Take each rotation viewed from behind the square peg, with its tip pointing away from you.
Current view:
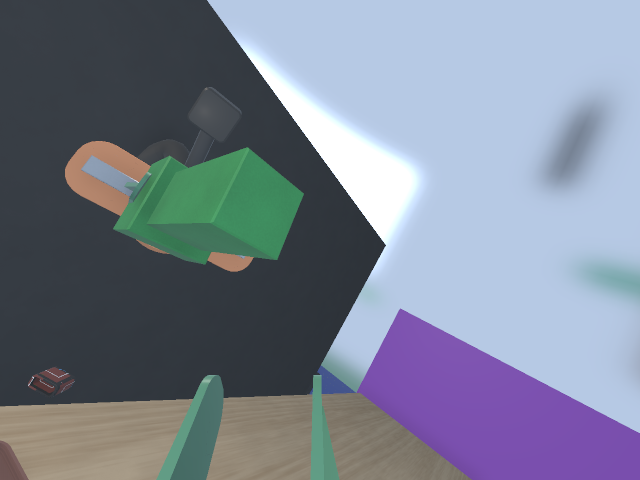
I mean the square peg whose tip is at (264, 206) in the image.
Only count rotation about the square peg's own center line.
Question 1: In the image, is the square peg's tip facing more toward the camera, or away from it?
Toward

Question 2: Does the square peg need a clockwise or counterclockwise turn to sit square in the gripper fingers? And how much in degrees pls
Counterclockwise, 4.0°
